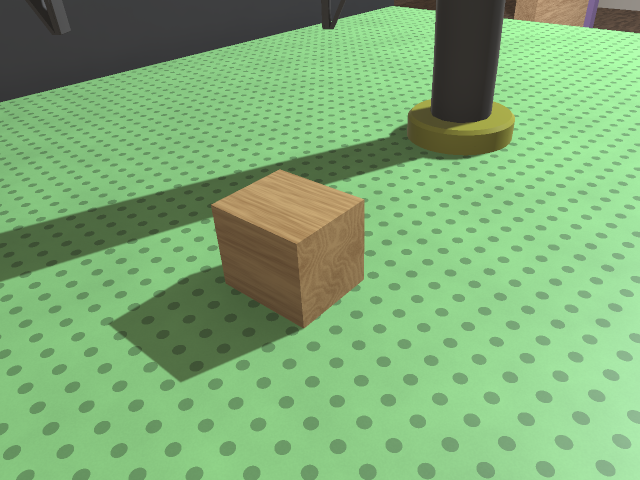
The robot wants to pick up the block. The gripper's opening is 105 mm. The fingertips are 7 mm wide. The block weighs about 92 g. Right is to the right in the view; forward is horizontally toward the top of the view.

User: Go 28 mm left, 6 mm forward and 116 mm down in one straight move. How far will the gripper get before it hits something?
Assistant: About 90 mm
